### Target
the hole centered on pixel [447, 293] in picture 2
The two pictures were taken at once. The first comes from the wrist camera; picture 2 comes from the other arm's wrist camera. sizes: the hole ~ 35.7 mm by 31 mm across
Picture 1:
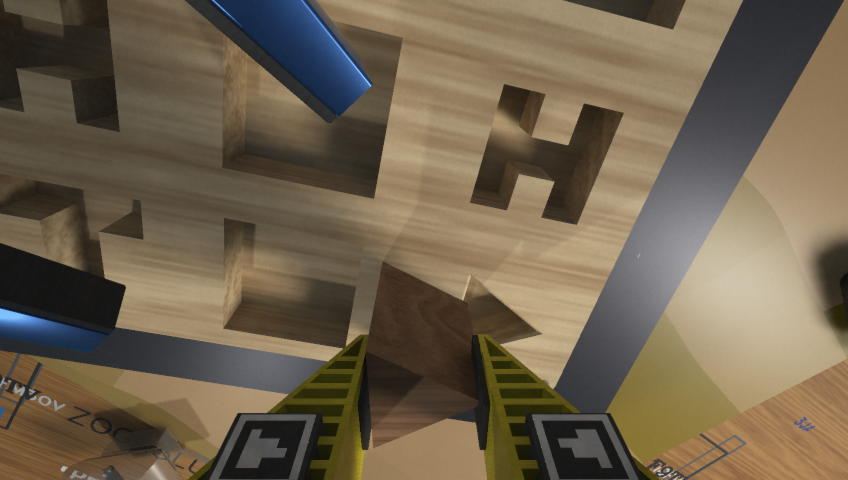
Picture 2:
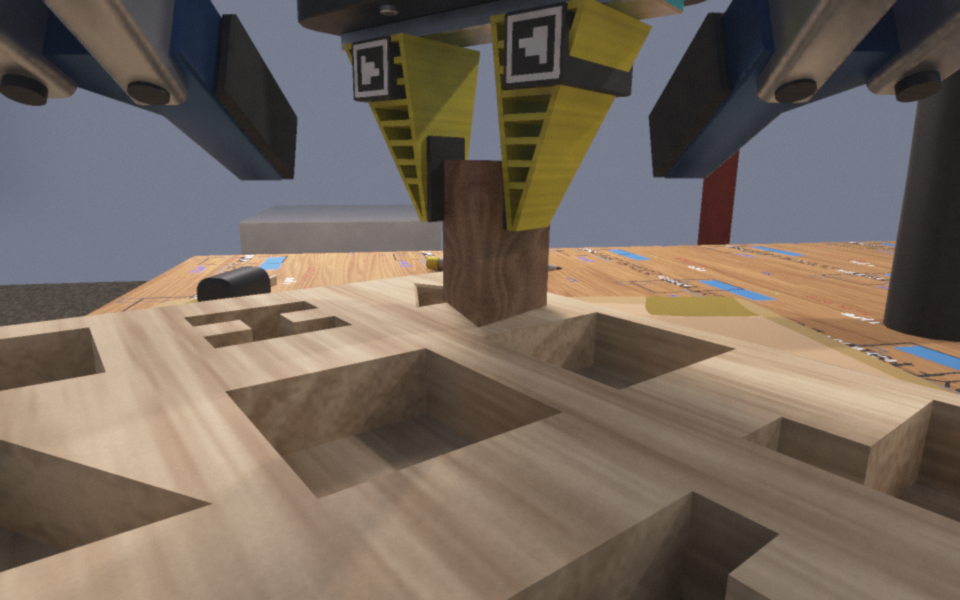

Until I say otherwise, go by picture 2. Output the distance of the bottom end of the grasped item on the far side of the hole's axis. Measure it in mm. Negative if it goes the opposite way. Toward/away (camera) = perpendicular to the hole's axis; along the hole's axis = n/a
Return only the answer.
-24.7

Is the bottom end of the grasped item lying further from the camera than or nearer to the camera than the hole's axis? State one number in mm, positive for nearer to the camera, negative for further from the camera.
+24.7

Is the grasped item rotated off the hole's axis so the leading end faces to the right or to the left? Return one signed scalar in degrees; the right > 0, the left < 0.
0

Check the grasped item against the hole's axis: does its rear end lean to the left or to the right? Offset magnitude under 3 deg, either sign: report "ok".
ok

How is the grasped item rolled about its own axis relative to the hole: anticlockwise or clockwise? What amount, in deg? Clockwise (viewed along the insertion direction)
13 deg anticlockwise
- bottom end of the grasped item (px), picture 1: [412, 303]
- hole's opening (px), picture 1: [485, 323]
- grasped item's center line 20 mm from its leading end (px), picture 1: [410, 339]
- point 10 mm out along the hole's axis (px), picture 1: [489, 341]
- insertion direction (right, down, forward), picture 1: [-0.01, -0.44, 0.90]
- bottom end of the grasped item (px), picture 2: [489, 309]
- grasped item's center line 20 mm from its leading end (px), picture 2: [490, 246]
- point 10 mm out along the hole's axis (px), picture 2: [446, 265]
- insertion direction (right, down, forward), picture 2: [-0.01, 0.97, 0.23]
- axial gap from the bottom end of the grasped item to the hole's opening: 0.3 mm
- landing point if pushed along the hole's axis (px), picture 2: [489, 310]
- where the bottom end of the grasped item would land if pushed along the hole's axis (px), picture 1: [412, 302]
